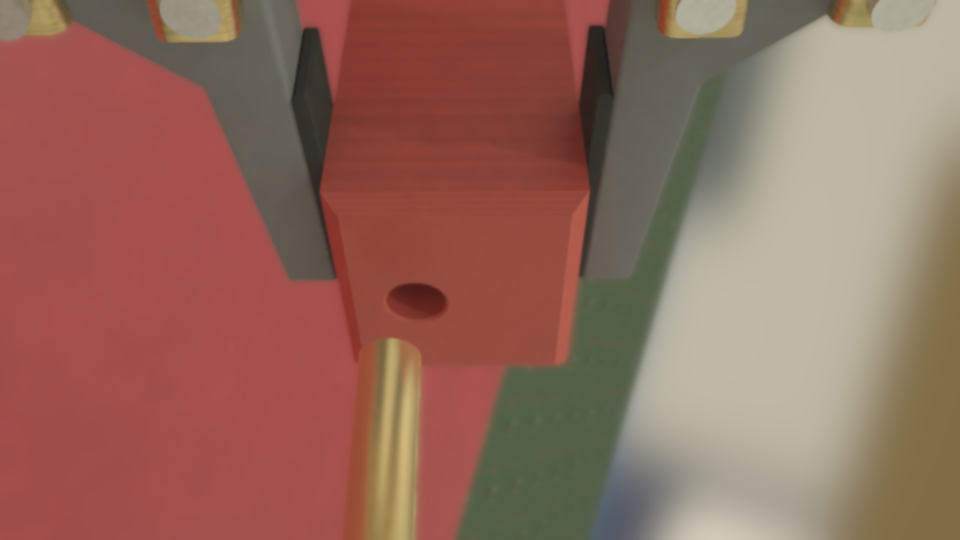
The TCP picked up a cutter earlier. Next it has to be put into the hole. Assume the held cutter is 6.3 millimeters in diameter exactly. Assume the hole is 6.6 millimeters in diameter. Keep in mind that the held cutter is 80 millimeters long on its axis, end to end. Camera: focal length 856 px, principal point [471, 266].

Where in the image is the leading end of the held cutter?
[390, 352]
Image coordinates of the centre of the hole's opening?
[415, 303]
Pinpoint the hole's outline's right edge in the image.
[445, 305]
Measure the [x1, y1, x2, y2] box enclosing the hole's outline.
[385, 284, 445, 321]
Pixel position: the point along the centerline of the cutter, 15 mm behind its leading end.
[381, 485]
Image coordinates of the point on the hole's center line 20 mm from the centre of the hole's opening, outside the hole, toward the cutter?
[407, 470]
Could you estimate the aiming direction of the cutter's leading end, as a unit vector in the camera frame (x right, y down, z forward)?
[-0.01, -0.74, 0.67]
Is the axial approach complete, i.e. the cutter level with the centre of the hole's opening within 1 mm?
No
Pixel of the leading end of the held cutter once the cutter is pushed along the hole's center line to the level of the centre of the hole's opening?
[394, 293]
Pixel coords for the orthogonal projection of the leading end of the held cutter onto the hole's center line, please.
[412, 361]
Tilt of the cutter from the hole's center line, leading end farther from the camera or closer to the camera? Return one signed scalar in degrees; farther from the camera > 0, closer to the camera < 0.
+2
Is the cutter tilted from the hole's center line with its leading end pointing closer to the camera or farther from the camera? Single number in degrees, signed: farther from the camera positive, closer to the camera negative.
+2
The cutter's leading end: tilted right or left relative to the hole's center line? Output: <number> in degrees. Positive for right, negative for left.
0
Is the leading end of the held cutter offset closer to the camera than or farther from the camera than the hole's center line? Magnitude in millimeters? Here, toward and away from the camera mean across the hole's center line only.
Closer, 1.6 mm
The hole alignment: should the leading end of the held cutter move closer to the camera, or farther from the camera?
Farther
